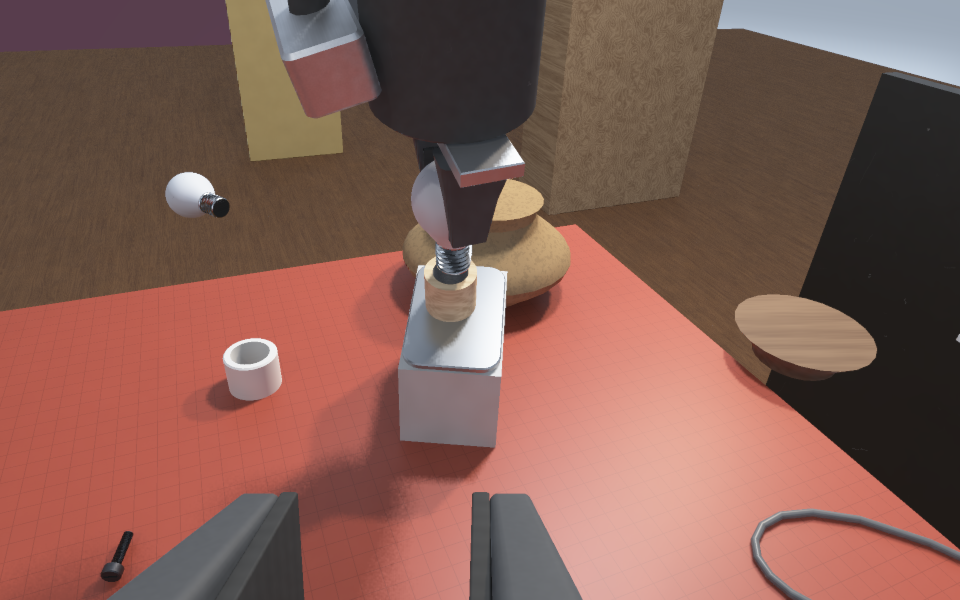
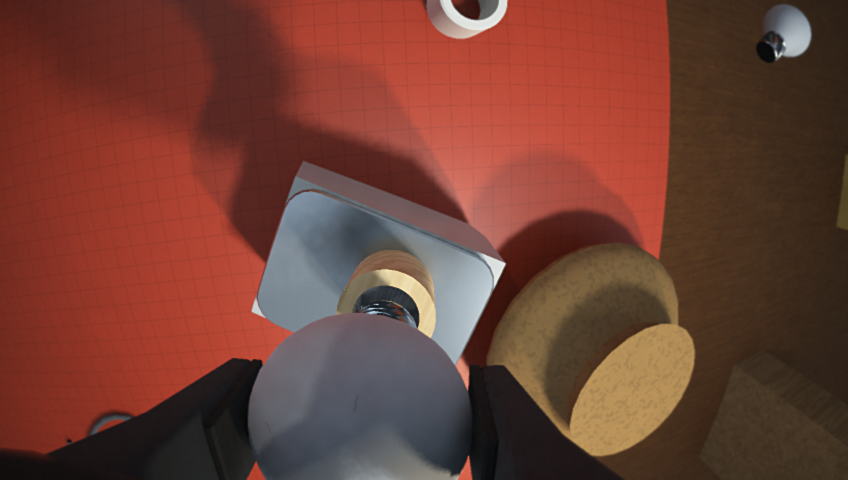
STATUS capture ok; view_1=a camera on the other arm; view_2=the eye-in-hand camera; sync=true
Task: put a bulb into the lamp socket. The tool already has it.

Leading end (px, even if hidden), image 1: [453, 263]
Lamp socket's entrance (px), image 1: [450, 271]
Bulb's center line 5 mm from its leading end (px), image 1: [453, 255]
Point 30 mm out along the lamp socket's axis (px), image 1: [450, 223]
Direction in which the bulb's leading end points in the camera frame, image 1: [-0.03, 0.68, 0.73]
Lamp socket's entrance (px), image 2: [385, 317]
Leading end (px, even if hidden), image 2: [383, 330]
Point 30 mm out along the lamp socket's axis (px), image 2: [372, 375]
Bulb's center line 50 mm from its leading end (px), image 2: [349, 467]
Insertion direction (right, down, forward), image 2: [0.00, -0.20, 0.98]
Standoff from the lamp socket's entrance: 5.2 mm
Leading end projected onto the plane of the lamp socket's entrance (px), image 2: [384, 322]
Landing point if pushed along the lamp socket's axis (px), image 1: [453, 271]
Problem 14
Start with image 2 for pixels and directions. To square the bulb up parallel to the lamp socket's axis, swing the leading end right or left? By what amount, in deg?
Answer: 0°
